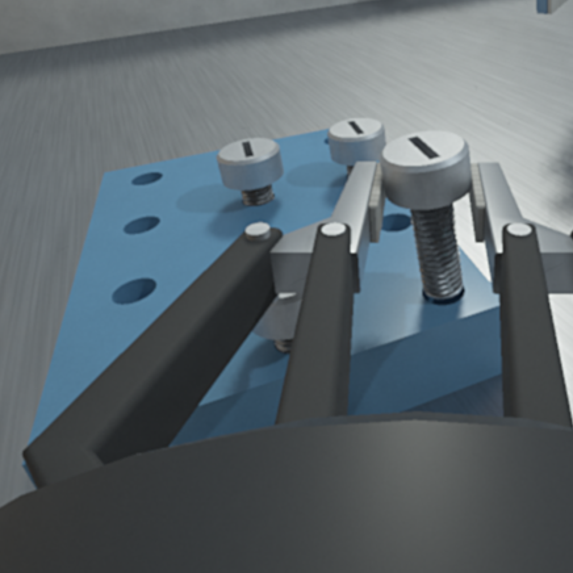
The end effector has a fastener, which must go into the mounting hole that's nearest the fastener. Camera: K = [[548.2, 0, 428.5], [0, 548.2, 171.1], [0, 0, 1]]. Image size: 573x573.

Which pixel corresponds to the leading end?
x=443, y=286

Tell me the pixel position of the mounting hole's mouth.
x=443, y=291

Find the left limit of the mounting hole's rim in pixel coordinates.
x=421, y=292

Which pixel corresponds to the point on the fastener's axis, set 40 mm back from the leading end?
x=425, y=161

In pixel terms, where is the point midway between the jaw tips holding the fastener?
x=427, y=178

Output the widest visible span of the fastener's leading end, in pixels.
40 px

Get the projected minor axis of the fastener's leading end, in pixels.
26 px

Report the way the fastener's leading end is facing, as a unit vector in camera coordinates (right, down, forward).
[0.12, 0.89, 0.45]

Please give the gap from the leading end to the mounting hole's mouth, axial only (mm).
2 mm

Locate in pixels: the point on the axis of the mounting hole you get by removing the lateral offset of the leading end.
x=443, y=286

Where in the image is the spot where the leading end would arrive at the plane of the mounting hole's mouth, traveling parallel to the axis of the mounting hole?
x=443, y=291

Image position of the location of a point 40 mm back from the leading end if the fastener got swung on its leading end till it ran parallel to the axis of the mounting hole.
x=436, y=159

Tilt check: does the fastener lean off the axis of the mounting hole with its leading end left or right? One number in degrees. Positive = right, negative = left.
4

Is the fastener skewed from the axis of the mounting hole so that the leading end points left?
No
